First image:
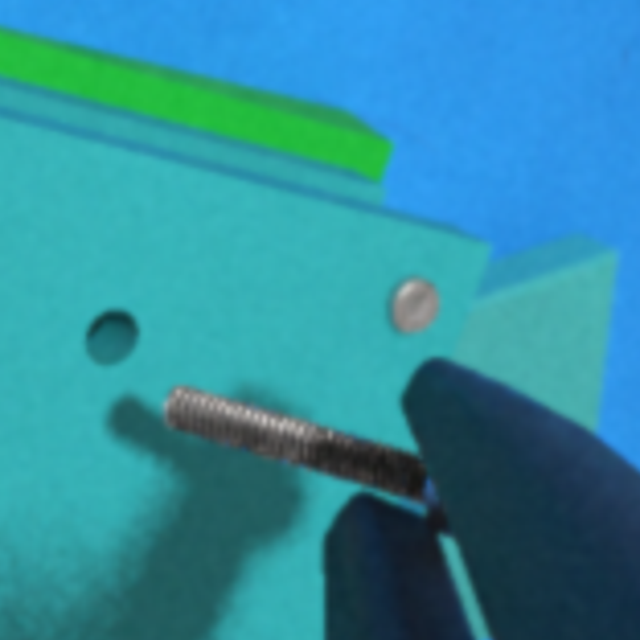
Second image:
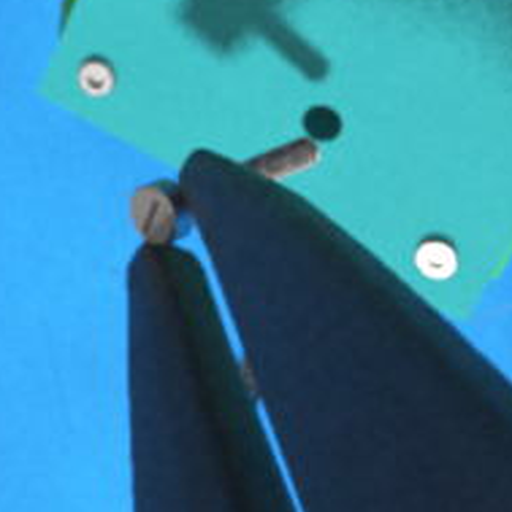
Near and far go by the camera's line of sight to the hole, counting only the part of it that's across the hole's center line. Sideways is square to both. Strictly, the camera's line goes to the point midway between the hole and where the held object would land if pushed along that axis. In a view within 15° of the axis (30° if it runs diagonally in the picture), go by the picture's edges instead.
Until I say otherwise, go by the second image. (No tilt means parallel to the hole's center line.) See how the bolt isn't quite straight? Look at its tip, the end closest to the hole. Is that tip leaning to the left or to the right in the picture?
Right

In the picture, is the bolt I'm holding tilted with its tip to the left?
No

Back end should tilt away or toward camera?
toward

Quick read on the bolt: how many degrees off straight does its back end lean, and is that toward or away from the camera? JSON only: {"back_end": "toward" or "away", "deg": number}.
{"back_end": "away", "deg": 11}

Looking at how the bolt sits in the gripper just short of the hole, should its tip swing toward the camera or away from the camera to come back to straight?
Its tip should swing 11° away from the camera.

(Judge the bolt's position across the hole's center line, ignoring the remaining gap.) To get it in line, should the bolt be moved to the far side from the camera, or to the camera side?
To the far side from the camera, 1.1 mm.

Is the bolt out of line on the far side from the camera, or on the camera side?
On the camera side, 1.1 mm.

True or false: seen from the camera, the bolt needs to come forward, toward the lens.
False
